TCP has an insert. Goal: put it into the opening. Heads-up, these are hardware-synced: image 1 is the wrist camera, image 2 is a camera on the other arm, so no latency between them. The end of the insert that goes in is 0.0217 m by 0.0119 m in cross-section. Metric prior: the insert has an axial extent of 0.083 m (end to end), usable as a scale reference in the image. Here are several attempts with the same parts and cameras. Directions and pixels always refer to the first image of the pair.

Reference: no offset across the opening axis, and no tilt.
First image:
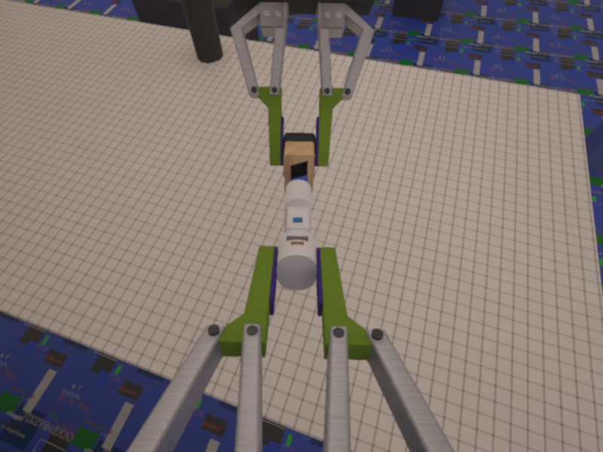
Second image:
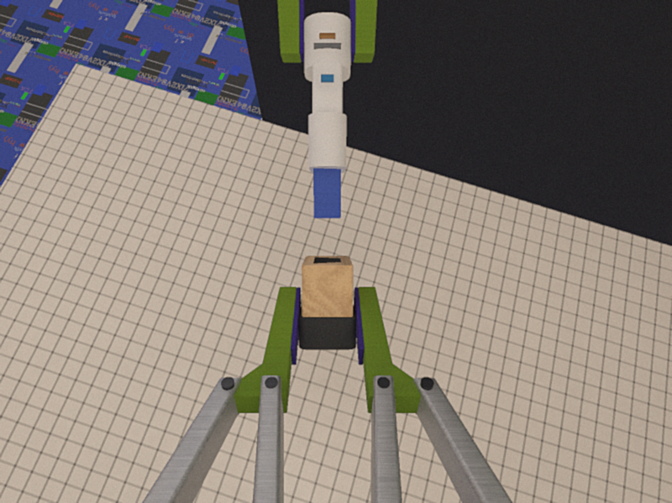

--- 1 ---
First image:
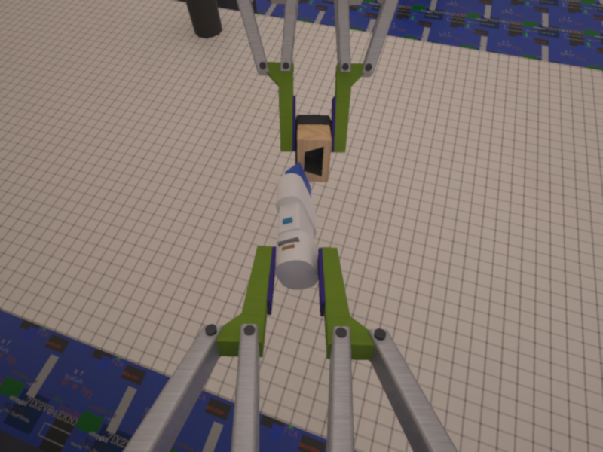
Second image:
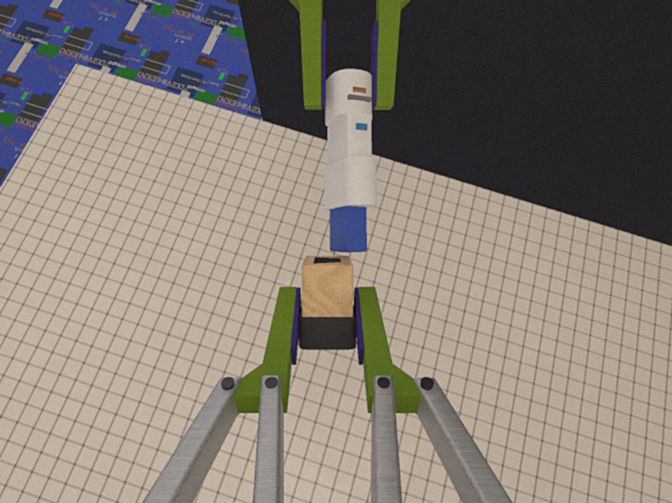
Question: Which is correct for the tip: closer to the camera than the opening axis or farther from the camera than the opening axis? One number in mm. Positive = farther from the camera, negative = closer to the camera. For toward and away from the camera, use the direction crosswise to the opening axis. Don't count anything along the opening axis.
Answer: 9.0
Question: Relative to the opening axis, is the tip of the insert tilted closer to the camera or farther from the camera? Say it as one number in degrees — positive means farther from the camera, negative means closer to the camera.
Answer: -5.0
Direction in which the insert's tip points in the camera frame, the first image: [0.01, -0.70, 0.71]

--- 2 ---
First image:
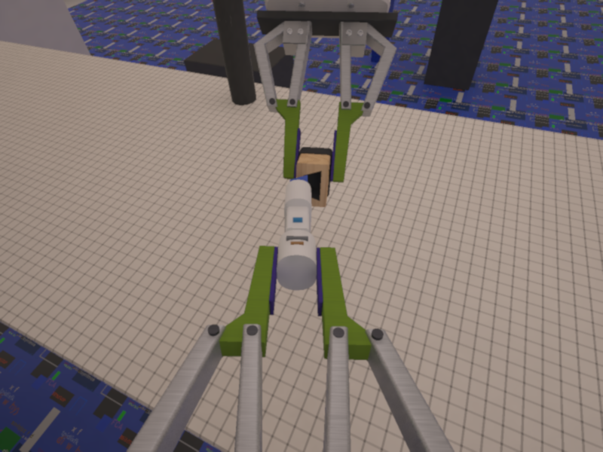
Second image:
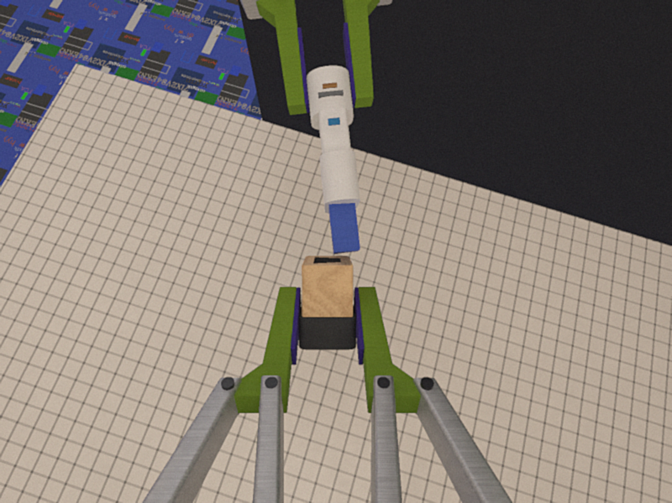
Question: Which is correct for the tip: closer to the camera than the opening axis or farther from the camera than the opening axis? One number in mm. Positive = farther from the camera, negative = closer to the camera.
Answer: 2.9
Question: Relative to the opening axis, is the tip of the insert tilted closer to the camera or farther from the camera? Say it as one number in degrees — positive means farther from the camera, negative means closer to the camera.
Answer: -8.0
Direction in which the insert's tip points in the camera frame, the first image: [0.02, -0.60, 0.80]

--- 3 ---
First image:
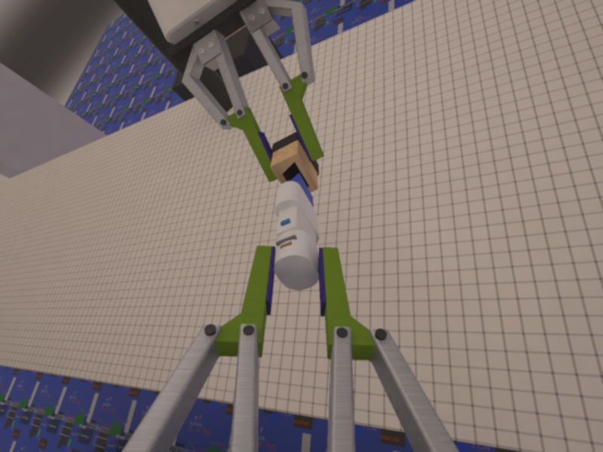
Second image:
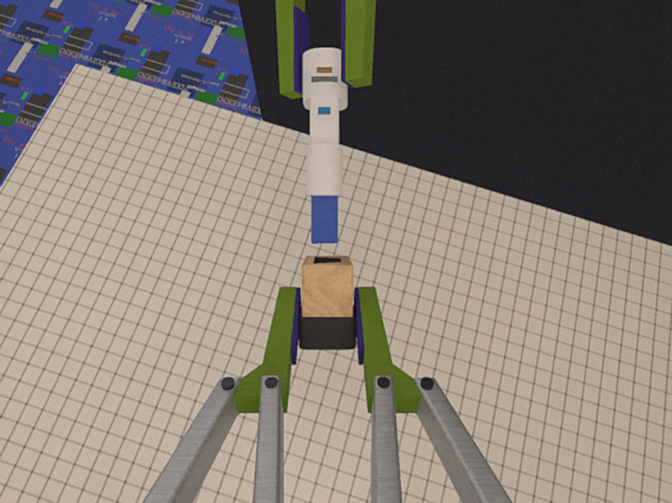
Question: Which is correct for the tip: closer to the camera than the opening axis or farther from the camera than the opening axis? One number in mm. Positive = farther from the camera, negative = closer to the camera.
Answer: 3.2
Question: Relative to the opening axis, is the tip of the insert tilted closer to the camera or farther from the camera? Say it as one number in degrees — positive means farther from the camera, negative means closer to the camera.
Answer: -0.6
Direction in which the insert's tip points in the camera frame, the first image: [0.02, -0.60, 0.80]

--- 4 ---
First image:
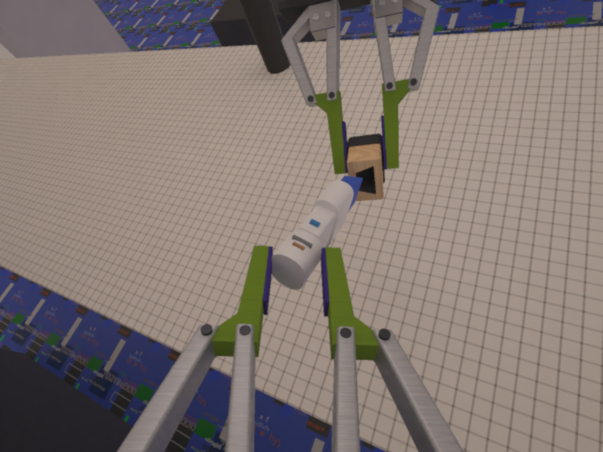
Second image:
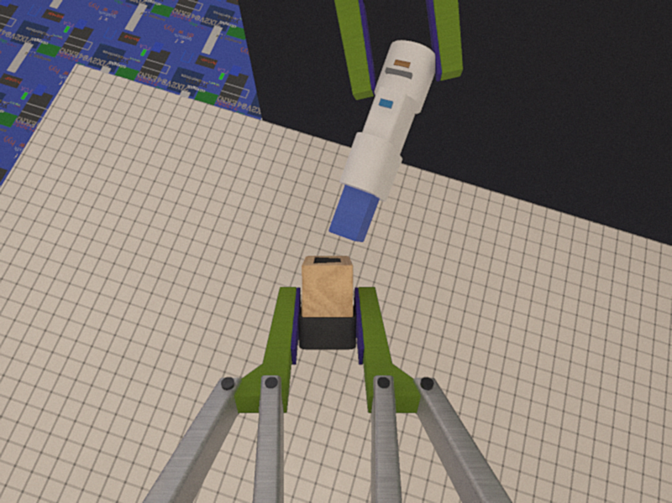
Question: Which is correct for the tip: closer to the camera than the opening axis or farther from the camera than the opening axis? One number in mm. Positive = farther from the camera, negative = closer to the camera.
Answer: -1.8
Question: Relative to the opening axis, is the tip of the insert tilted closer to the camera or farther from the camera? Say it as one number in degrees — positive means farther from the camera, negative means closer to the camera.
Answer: -3.0
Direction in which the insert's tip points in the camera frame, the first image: [0.50, -0.59, 0.63]
